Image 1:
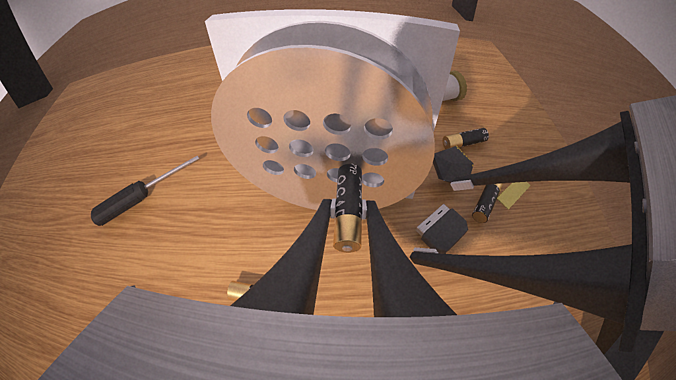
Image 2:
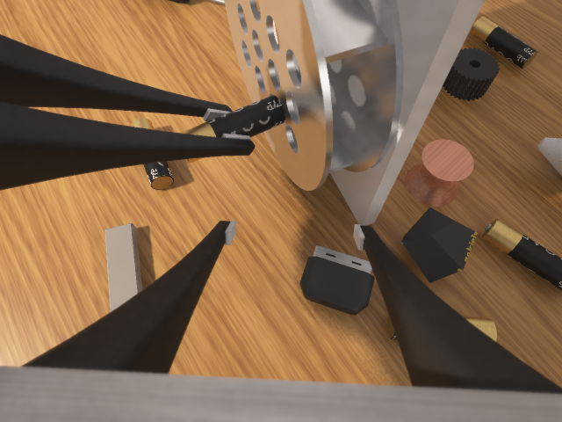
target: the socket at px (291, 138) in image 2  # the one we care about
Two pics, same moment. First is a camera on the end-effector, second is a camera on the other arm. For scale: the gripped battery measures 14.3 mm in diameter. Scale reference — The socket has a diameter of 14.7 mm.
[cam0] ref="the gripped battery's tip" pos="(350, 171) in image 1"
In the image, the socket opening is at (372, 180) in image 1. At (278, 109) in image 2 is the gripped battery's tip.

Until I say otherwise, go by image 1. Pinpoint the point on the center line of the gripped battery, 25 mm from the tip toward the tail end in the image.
(348, 206)

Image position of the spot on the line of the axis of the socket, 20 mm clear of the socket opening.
(368, 207)

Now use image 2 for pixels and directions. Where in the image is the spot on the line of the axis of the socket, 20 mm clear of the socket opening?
(253, 151)

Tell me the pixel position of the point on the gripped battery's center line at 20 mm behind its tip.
(241, 124)

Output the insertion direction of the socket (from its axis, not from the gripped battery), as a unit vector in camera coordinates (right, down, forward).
[0.92, -0.34, 0.17]

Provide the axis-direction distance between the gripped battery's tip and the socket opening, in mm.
0.9 mm

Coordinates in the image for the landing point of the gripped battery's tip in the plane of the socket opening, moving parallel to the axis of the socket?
(280, 108)

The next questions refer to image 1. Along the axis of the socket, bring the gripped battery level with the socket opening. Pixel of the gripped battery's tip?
(350, 170)

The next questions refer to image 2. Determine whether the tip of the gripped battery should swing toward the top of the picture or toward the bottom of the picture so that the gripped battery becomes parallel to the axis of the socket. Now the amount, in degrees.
down, 5 degrees

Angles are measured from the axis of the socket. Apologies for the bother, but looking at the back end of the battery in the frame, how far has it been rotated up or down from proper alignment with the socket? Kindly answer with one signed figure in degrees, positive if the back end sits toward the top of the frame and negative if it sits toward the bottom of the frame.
-5°

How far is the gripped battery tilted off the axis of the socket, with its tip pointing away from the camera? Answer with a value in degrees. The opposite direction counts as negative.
5

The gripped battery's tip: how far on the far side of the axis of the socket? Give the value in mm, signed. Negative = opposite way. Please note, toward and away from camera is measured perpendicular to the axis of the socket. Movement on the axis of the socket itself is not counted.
3.0
